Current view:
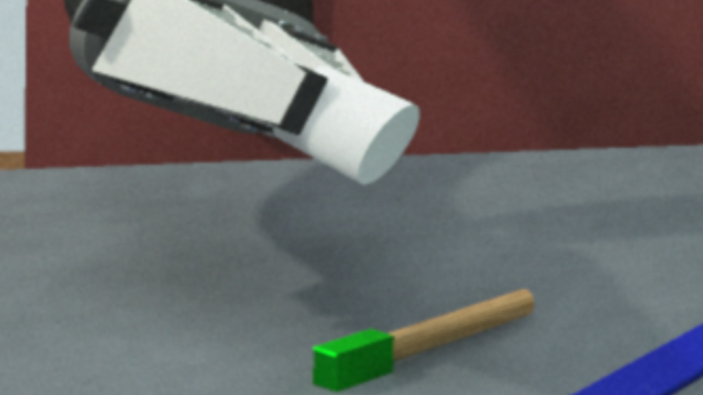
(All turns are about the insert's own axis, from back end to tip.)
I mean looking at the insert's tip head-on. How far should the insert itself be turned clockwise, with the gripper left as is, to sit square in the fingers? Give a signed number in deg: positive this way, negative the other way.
-10
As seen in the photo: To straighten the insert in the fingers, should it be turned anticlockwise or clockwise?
Anticlockwise
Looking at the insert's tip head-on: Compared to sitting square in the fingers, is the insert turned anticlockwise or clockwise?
Clockwise
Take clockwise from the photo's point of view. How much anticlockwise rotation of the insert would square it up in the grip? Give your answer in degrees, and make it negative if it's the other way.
10
